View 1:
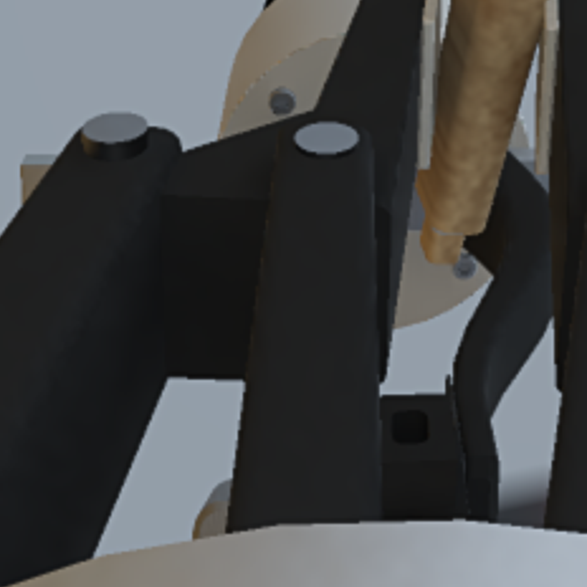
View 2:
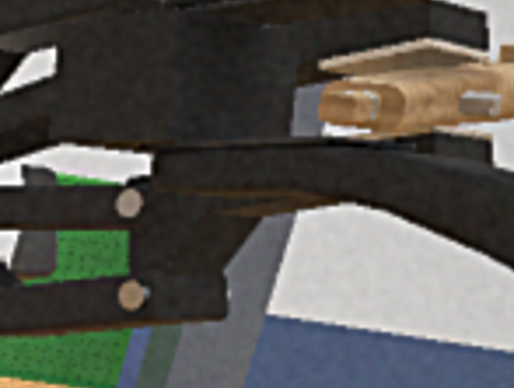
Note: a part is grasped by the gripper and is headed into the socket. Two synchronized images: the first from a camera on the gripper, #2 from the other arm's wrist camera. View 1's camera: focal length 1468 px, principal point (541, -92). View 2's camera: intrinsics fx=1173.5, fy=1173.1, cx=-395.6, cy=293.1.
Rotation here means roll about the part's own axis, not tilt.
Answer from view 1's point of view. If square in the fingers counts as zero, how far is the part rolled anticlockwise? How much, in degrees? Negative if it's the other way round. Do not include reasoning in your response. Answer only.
17

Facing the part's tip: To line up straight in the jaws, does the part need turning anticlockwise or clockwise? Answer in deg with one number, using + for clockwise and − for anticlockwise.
-17

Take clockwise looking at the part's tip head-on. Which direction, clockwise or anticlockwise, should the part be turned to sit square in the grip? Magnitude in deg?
Anticlockwise, 17°
